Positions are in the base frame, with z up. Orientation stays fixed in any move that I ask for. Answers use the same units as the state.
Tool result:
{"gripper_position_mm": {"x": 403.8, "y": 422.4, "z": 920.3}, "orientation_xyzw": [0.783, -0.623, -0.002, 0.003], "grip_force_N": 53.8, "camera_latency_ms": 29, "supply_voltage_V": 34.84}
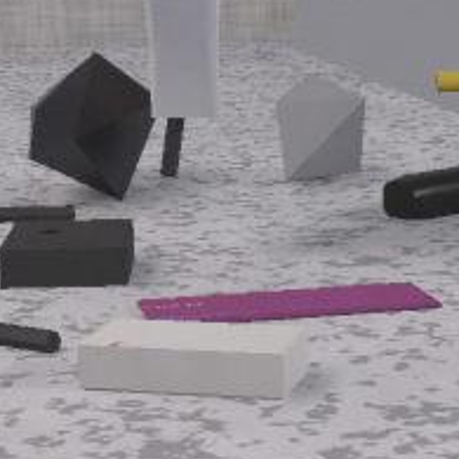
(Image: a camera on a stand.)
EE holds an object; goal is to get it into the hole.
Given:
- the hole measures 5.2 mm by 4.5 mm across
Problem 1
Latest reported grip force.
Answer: 53.8 N
